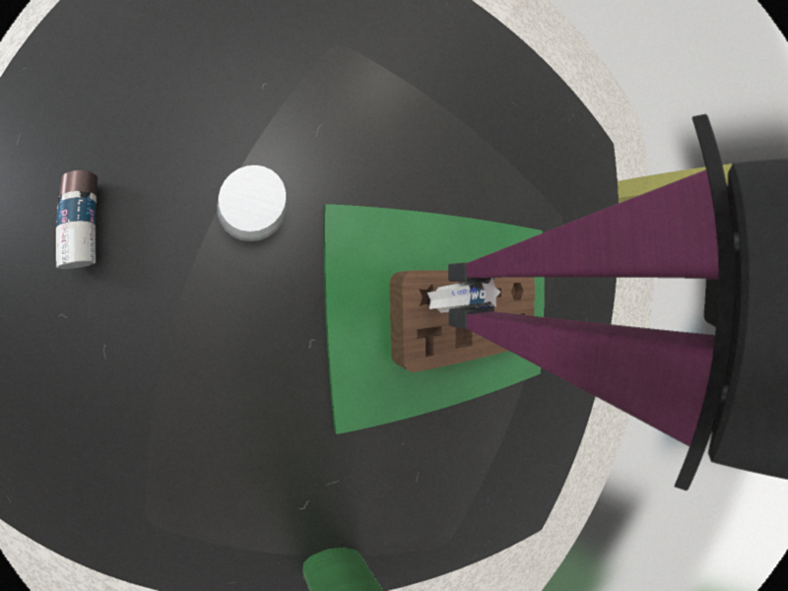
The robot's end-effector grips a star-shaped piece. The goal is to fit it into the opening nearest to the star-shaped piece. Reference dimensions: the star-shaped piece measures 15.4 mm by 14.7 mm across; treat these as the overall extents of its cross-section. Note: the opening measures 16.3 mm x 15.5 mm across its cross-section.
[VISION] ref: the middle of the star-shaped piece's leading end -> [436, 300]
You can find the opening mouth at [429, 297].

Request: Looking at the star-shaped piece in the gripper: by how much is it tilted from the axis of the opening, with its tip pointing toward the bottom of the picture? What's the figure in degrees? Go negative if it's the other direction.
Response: 9
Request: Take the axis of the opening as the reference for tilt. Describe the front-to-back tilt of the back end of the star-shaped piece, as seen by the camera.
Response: Leaning away from the camera
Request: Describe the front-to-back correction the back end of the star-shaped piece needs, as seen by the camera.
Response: Leaning toward the camera
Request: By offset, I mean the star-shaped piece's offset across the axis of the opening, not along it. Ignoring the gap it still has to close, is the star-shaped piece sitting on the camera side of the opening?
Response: No
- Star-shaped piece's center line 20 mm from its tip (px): [460, 296]
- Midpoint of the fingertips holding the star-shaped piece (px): [463, 294]
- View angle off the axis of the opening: 34 degrees
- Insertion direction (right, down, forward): [-0.45, -0.04, 0.89]
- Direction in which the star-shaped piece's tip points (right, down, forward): [-0.54, 0.10, 0.84]
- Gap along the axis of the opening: 5.0 mm
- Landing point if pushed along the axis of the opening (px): [432, 299]
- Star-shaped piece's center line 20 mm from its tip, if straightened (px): [457, 302]
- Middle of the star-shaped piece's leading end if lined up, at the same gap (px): [433, 297]
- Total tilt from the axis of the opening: 10 degrees
